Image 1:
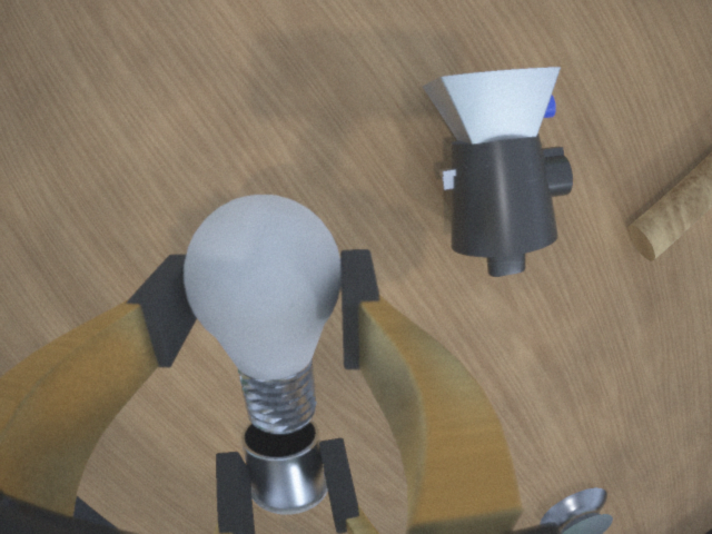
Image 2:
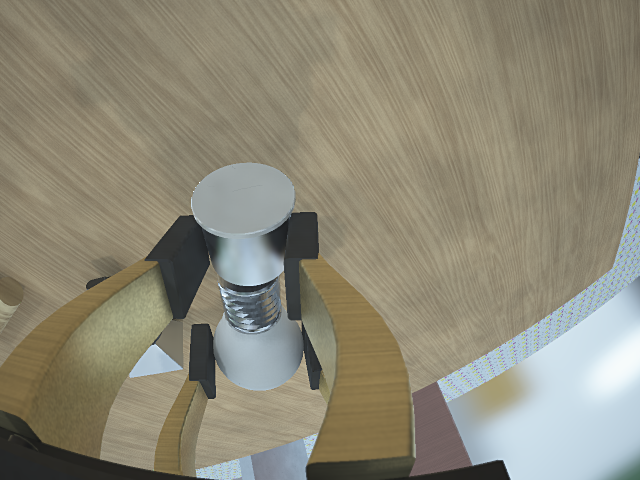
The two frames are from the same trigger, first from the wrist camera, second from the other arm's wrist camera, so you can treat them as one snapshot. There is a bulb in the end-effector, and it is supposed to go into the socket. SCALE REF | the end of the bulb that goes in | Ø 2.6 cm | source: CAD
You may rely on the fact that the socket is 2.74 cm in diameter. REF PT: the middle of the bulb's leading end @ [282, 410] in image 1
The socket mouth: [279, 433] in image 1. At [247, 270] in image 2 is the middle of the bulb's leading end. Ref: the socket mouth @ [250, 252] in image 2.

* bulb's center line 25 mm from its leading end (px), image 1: [273, 356]
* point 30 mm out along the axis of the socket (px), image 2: [256, 294]
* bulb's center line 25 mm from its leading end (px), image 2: [252, 309]
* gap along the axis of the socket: 11 mm
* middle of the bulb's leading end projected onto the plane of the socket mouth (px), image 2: [244, 253]
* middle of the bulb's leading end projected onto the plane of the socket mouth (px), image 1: [285, 433]

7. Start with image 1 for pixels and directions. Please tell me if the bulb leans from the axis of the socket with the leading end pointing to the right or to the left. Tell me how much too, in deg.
1° right

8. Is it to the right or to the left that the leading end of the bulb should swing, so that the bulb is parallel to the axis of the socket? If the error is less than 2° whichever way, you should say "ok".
ok

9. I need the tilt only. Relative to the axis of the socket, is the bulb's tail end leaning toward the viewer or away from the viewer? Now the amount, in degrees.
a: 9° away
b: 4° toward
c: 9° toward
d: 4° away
c

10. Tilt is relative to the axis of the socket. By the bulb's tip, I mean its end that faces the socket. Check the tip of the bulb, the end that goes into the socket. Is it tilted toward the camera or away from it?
Away from it

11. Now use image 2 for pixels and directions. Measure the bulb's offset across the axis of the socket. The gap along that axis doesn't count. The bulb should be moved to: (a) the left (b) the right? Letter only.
b

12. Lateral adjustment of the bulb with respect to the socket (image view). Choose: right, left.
Right
